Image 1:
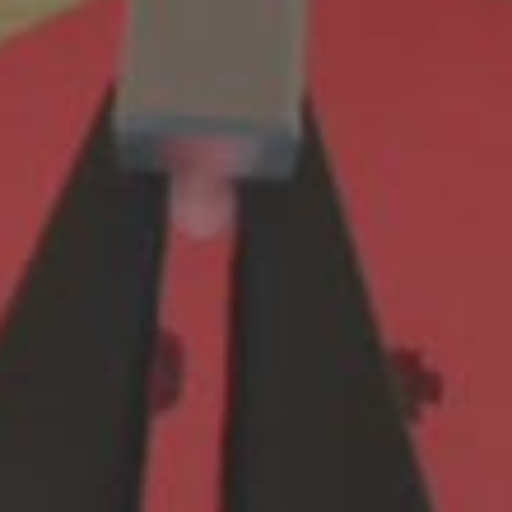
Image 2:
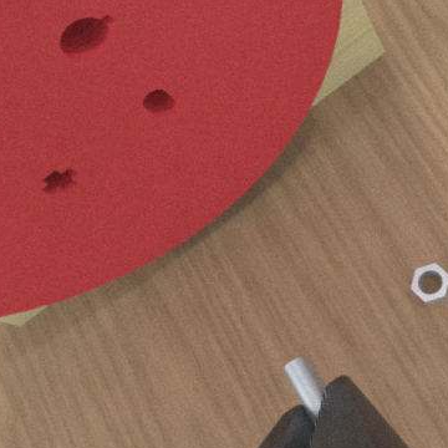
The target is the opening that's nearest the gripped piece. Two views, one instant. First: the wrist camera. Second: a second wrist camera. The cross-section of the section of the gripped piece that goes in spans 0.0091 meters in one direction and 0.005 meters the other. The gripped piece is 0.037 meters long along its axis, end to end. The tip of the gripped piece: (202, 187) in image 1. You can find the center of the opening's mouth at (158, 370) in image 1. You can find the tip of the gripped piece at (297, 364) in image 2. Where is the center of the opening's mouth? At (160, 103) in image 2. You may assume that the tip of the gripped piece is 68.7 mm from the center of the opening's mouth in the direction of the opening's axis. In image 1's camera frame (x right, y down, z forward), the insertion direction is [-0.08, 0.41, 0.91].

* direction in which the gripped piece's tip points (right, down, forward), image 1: [-0.08, 0.41, 0.91]
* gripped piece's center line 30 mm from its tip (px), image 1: (210, 74)
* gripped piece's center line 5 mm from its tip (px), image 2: (309, 385)
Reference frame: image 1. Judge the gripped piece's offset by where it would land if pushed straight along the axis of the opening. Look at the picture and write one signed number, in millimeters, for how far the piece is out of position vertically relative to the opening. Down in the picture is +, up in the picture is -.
-3.4 mm
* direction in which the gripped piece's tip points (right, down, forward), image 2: [-0.49, -0.80, 0.34]
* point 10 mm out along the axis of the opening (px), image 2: (178, 135)
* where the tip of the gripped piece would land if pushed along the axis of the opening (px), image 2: (155, 120)
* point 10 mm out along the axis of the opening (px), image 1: (158, 354)
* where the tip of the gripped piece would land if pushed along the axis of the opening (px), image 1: (191, 342)
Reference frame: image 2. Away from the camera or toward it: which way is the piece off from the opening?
away
